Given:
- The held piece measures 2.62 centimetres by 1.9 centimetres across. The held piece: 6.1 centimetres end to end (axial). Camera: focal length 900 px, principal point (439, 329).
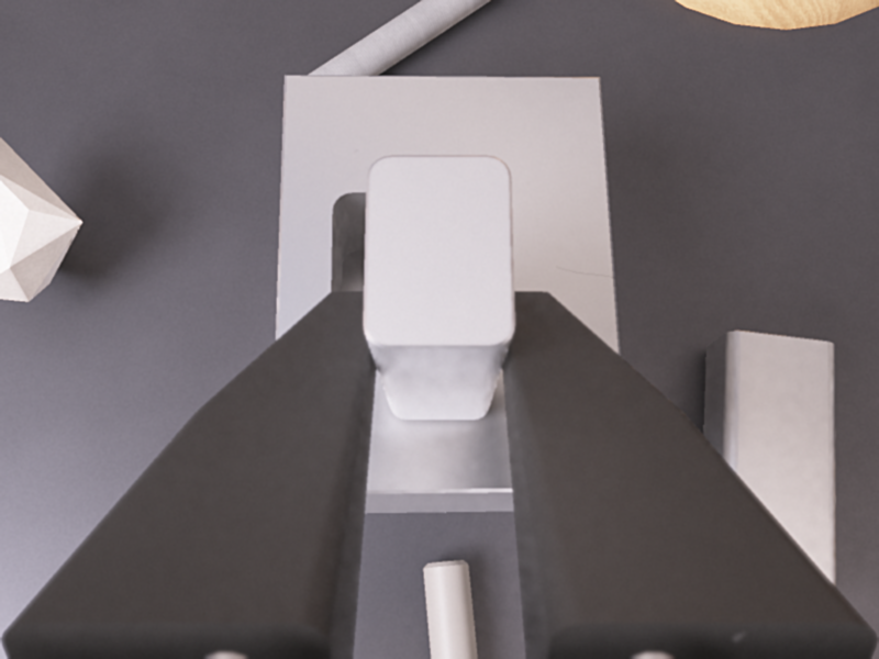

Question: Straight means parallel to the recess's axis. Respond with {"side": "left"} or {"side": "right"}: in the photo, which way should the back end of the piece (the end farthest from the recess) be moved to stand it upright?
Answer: {"side": "right"}
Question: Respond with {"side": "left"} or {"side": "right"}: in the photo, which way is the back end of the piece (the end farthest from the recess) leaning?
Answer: {"side": "left"}
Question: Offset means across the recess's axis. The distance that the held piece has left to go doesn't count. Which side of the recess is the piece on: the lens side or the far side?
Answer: the lens side
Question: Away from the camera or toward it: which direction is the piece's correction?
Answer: Away from the camera.
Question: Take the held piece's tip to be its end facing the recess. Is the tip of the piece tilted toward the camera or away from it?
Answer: away
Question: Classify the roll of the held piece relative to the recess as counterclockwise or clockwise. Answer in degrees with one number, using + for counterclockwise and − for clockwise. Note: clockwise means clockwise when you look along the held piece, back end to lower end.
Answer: -1
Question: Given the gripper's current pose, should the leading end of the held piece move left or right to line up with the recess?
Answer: Left
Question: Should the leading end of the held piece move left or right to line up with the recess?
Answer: Left
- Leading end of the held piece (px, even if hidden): (439, 352)
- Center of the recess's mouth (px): (383, 257)
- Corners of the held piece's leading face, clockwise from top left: (393, 289), (485, 289), (487, 417), (391, 417)
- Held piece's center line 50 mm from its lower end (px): (439, 273)
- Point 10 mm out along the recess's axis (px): (382, 238)
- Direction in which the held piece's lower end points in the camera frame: [0.00, 0.24, 0.97]
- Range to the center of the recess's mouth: 18.2 cm
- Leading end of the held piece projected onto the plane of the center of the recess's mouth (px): (439, 354)
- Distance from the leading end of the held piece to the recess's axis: 23.0 mm
